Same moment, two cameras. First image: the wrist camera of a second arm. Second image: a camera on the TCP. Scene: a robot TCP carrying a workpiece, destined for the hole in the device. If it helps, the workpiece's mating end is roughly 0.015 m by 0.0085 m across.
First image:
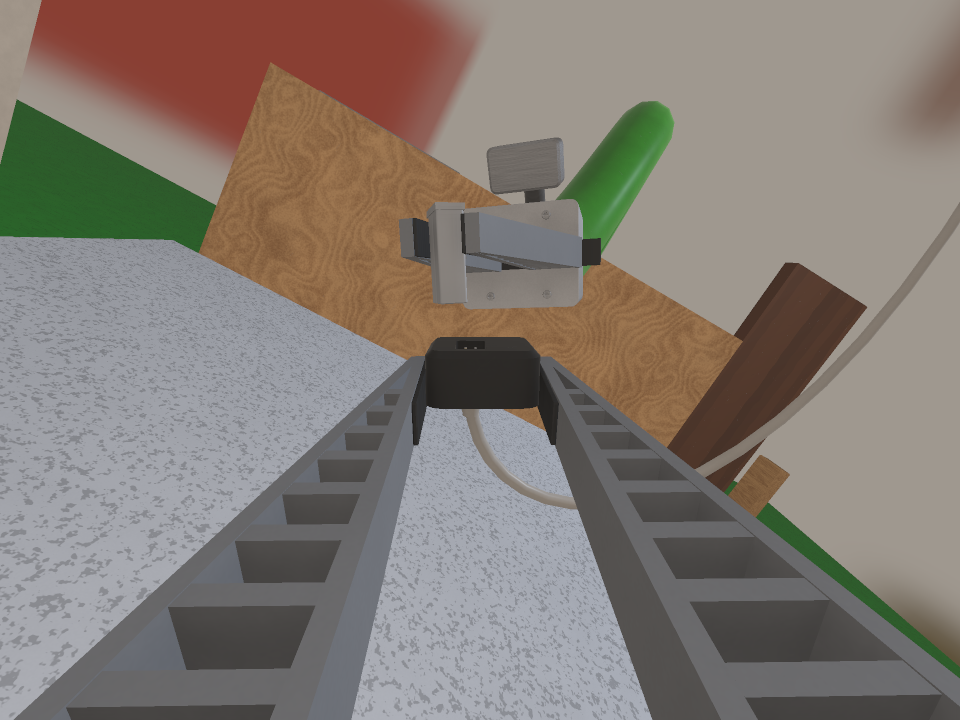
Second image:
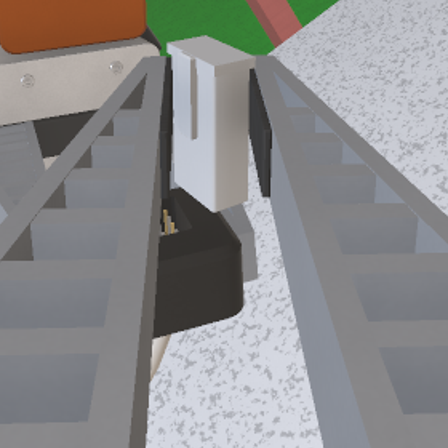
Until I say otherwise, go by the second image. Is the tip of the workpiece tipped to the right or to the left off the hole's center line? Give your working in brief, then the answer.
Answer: Tip at [210, 191]
20 mm back along its center line: [209, 98]
If it were straight, that would be at [204, 98]
The difference has a component of 5.3 px to the right
At about 5.21 px/mm, that's 5.3 / 5.21 = 1.0 mm
Its back end leans asin(1.0 / 20) = 3° that way, so its tip points to the left
So: left
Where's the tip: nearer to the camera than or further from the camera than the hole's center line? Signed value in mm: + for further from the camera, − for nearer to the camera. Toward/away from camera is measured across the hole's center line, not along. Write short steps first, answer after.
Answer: The second image: tip at [210, 191], hole at [163, 215]
The first image: tip at [449, 303], hole at [470, 344]
Let g be the gap along the axis, d the offset away from the second image's camera, and s the offset to the right in the second image
s ≈ 10.1 mm
In the second image it looks 3.8 mm out along the axis: 0.86 g + 0.51 d - 0.02 s = 3.8
In the first image it looks 13.5 mm out along the axis: 0.99 g - 0.16 d + 0.04 s = 13.5
Solving: g = 11.4 mm, d = -11.4 mm
So: -11.4
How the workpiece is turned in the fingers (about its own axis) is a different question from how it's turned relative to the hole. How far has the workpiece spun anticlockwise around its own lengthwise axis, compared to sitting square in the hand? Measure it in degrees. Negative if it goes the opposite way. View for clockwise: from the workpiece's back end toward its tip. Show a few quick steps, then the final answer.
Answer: Across its tip, its midline runs from [192, 197] to [227, 185]
Square in the fingers, that would run from [188, 191] to [231, 190]
So it's rolled about 32° anticlockwise
So: +32
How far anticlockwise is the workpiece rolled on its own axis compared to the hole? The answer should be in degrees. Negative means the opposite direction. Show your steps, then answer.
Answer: Across its tip, its midline runs from [192, 197] to [227, 185]
Matched to the hole, that would run from [189, 194] to [230, 187]
So it's rolled about 15° anticlockwise
So: +15
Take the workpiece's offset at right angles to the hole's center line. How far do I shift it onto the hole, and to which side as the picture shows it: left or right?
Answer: 10.1 mm to the left
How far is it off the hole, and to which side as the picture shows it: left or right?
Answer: 10.1 mm to the right
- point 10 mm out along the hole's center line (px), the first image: [470, 311]
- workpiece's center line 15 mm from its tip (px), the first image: [447, 255]
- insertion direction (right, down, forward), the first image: [0.00, 0.98, 0.20]
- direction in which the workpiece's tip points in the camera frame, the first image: [0.04, 0.98, 0.17]
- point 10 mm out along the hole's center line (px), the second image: [160, 174]
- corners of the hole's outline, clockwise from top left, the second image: [136, 203], [173, 195], [193, 228], [152, 237]
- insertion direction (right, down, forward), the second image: [0.06, 0.95, 0.29]
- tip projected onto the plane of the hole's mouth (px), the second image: [213, 241]
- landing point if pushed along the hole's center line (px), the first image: [449, 337]
